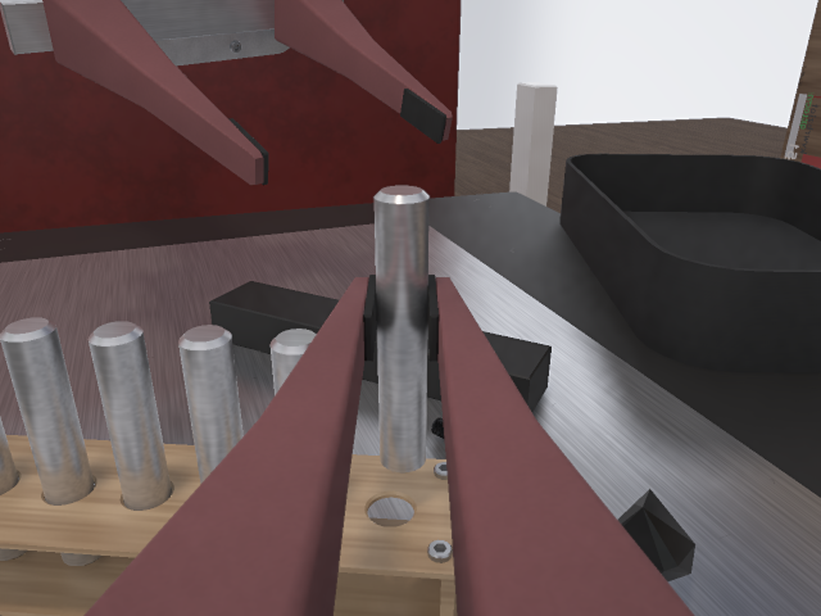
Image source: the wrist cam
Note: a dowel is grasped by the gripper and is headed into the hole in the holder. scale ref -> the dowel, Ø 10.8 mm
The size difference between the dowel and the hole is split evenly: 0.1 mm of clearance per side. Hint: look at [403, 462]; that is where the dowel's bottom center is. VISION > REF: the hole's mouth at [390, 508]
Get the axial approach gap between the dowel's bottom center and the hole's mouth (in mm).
9 mm

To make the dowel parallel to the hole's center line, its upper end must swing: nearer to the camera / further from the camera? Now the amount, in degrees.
0°

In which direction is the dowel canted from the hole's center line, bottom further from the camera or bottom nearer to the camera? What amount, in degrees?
0°

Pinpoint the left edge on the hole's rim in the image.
[367, 508]

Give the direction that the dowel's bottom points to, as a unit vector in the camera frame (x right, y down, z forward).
[0.00, 0.91, 0.40]

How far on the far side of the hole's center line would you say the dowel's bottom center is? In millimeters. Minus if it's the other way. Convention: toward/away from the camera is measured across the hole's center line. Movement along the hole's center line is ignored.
5

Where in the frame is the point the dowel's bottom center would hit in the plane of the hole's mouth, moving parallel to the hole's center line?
[403, 494]

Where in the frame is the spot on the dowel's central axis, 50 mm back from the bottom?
[401, 262]

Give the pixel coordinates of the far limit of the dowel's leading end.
[402, 451]

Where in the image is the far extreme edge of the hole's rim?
[390, 492]

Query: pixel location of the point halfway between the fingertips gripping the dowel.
[402, 295]

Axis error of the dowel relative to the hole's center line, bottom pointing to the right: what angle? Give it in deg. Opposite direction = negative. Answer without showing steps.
0
